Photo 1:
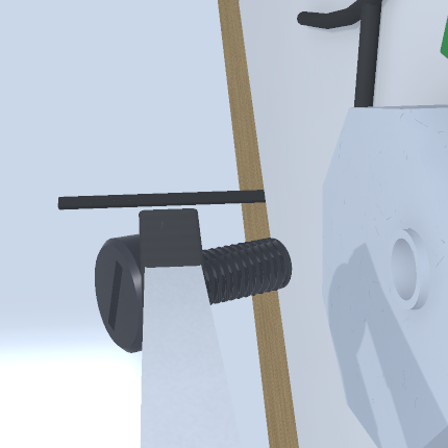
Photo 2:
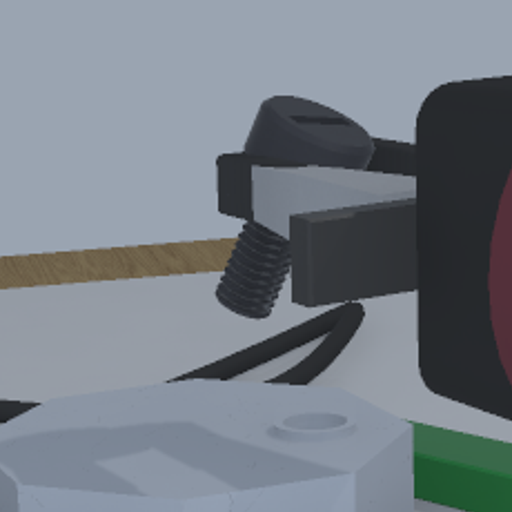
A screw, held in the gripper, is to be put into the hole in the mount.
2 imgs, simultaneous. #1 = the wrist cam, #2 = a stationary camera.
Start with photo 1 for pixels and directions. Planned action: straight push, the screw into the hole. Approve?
Not yet. Swing the screw's tail end 8 degrees toward the top of the picture and 25 degrees away from the viewer, pivoting on its tip. Move the screw 2 mm toward the bottom of the picture and 14 mm toward the viewer. Then push it straight in.
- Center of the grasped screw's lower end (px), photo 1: (276, 263)
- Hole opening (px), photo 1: (403, 269)
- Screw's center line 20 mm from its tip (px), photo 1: (200, 278)
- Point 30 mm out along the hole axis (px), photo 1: (257, 274)
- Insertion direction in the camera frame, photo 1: [1.00, -0.03, 0.03]
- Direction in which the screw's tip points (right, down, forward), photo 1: [0.88, -0.11, 0.46]
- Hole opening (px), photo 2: (314, 421)
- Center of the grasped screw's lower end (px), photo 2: (242, 304)
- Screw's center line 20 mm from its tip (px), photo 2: (280, 214)
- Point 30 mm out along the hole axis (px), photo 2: (310, 270)
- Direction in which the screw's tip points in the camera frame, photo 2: [-0.33, 0.82, 0.47]
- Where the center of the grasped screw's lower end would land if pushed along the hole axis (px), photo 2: (246, 418)
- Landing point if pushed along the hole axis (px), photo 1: (377, 259)
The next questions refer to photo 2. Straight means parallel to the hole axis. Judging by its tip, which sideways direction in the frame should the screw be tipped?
Right
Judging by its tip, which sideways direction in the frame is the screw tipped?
Left
